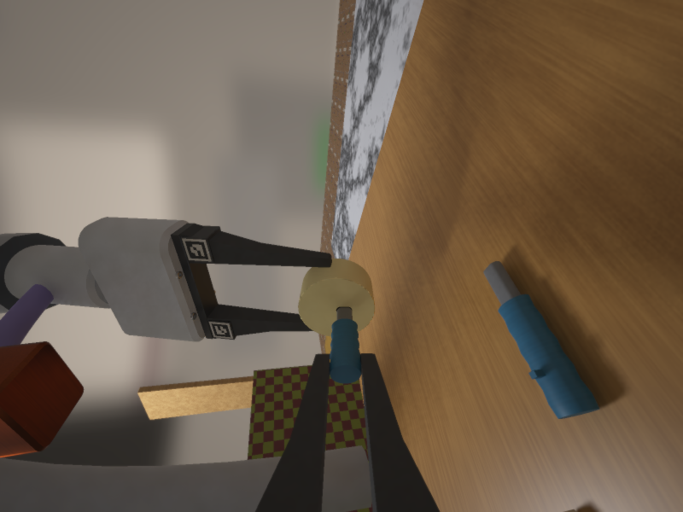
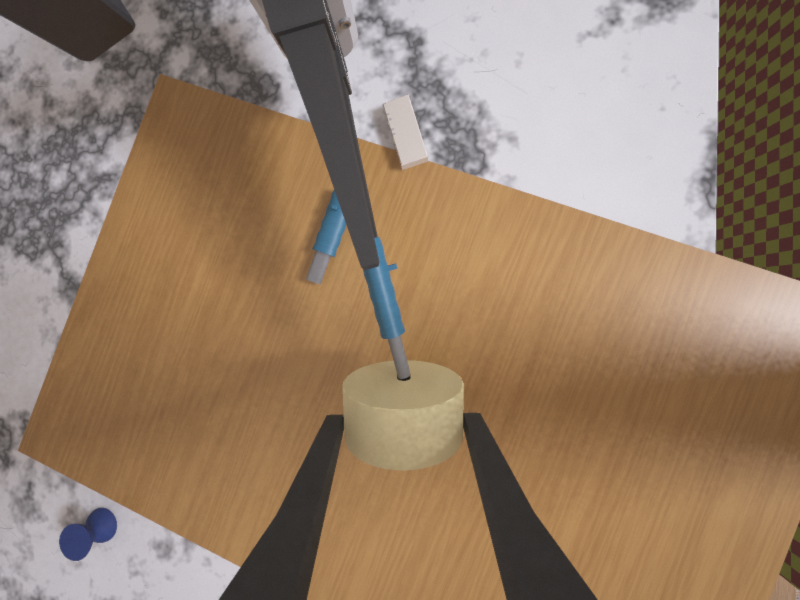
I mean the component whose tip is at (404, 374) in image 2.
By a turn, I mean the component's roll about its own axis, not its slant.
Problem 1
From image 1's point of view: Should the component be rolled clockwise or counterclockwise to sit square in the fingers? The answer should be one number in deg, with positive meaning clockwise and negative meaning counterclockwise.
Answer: 0
